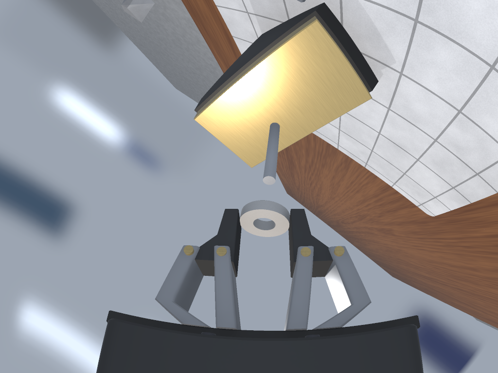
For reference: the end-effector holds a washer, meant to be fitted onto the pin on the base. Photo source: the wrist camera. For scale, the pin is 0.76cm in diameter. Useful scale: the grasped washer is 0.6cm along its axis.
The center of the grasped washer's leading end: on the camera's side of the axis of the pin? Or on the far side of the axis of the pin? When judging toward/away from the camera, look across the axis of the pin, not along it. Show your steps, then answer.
Leading end at [265, 215], pin at [269, 180]
Gap along the axis ≈ 23.7 mm
Pushed straight on, it lands at [269, 182]
Its miss has a component of 2.3 px away from the camera
Scale that way ≈ 1.13 px/mm
Offset = 2.3 / 1.13 = 2.0 mm
Final answer: Far side

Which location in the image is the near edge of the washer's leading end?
[267, 200]

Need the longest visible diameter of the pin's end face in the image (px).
13

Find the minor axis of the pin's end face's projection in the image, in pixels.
9

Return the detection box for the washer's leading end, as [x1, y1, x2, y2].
[241, 199, 289, 228]

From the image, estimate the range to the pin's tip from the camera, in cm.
14.8 cm
